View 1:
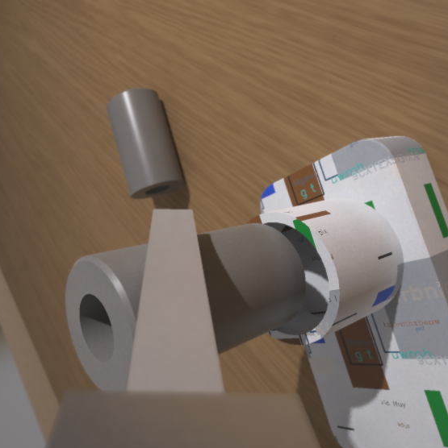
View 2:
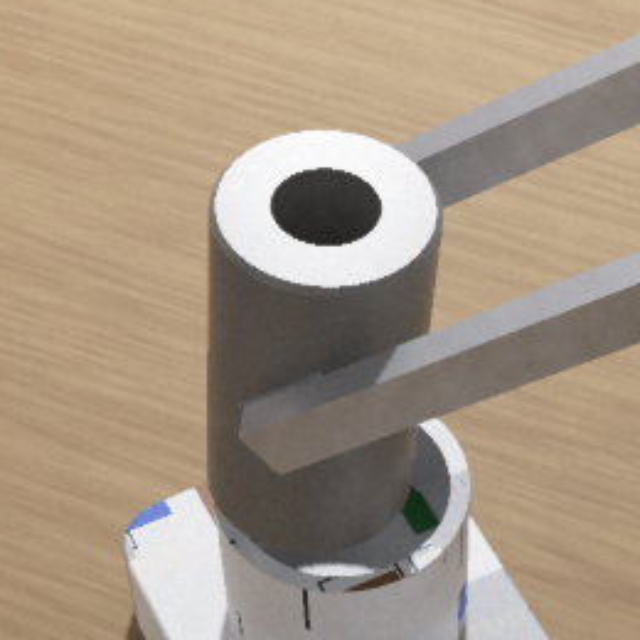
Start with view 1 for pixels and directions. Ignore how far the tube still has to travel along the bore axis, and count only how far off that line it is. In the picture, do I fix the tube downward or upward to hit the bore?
Fix it downward in the picture.
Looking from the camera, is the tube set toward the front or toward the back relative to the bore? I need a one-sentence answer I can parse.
It is set toward the back.
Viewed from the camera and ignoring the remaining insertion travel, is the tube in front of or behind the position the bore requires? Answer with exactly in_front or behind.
behind
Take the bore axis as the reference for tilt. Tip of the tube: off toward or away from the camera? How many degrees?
Away, 5.6°
